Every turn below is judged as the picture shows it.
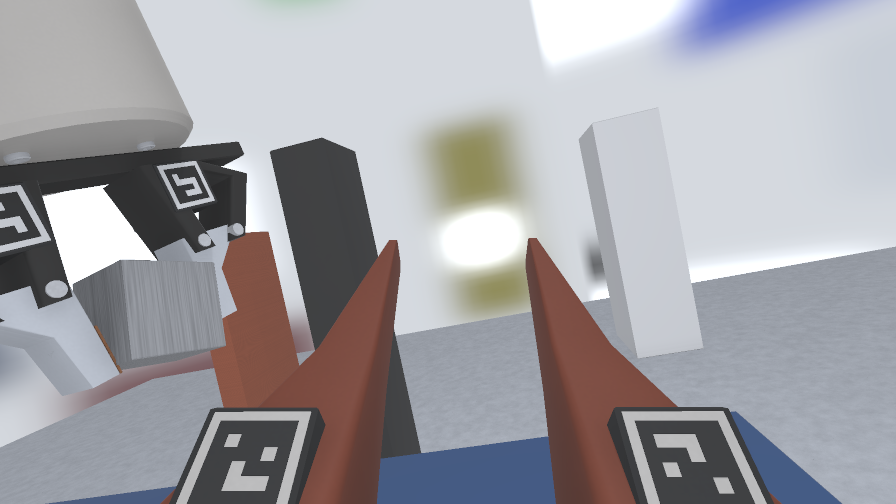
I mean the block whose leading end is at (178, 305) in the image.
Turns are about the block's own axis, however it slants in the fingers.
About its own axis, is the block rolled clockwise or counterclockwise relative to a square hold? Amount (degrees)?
Clockwise, 21.1°
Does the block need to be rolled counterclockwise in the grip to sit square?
Yes
